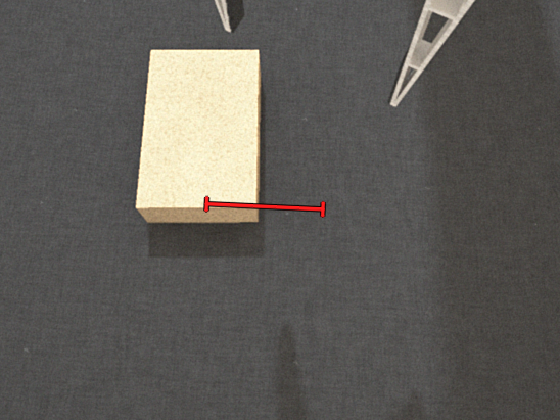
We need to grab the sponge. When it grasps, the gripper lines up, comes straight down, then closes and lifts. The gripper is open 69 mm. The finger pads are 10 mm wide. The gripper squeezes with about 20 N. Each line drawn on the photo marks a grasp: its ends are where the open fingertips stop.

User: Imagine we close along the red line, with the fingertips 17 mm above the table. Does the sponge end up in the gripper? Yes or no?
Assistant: No
